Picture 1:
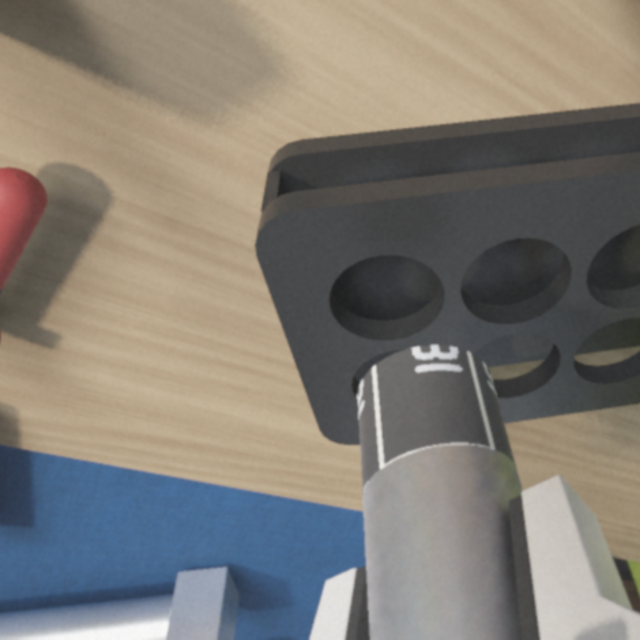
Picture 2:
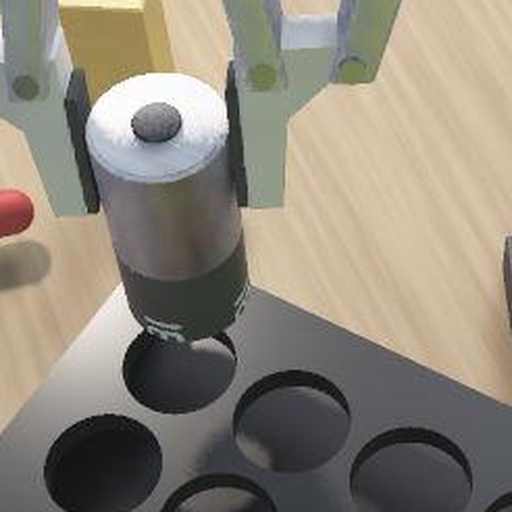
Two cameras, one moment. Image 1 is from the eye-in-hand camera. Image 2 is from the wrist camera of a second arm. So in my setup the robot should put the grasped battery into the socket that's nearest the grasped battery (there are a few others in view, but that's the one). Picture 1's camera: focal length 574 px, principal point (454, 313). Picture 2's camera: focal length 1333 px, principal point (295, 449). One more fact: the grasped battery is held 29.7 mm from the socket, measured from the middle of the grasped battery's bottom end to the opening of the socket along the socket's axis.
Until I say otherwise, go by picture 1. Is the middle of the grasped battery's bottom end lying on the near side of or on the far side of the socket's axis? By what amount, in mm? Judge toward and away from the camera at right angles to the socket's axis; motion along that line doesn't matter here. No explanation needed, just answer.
2.5 mm to the near side
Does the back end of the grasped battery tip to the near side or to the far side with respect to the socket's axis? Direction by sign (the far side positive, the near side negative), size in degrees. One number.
-1
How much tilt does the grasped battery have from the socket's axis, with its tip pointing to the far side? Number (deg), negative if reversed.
1
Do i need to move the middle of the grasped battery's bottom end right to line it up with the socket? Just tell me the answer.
No
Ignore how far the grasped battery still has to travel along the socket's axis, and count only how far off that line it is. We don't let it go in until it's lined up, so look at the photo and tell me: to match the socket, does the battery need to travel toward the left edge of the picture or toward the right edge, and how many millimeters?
Toward the left edge, 5.8 mm
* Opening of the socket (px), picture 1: (387, 300)
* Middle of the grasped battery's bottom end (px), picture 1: (425, 390)
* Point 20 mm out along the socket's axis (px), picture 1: (393, 365)
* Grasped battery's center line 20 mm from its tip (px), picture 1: (440, 482)
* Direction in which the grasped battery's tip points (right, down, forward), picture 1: [-0.16, -0.67, 0.72]
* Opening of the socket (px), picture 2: (179, 364)
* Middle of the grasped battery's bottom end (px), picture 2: (188, 291)
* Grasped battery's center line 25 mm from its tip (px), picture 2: (174, 215)
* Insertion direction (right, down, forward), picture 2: [0.07, 0.48, 0.87]
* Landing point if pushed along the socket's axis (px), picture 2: (206, 367)
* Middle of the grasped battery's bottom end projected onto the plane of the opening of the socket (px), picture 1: (411, 289)
